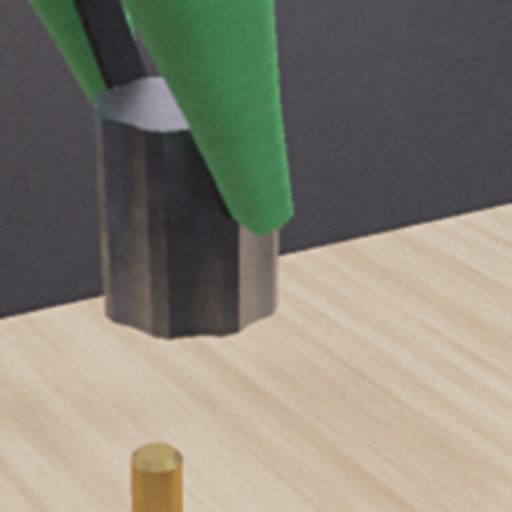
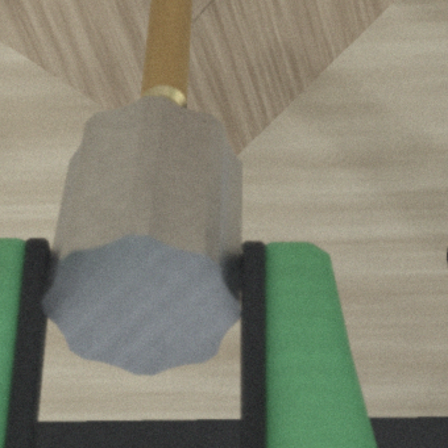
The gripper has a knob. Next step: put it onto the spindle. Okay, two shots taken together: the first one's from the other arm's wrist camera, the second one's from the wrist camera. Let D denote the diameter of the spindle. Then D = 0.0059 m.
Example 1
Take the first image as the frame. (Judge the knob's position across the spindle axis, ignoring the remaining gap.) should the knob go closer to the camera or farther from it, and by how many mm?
closer to the camera, 1.7 mm
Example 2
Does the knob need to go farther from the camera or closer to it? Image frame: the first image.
Closer to the camera, by 1.7 mm.
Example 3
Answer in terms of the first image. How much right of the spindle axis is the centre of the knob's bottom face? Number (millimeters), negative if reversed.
3.9
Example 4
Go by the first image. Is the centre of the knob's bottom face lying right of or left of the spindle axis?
right
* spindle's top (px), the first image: [156, 451]
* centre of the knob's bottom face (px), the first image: [190, 303]
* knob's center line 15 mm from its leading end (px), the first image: [186, 170]
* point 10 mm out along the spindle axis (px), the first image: [155, 372]
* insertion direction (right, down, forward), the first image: [-0.05, 0.88, 0.47]
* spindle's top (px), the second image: [163, 109]
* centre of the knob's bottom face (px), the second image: [156, 166]
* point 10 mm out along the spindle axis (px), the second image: [159, 157]
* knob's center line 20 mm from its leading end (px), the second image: [142, 293]
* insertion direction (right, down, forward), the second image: [0.03, -0.68, 0.73]
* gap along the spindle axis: 17.4 mm
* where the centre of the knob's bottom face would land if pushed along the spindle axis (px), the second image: [163, 80]
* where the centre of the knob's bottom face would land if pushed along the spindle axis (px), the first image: [191, 443]
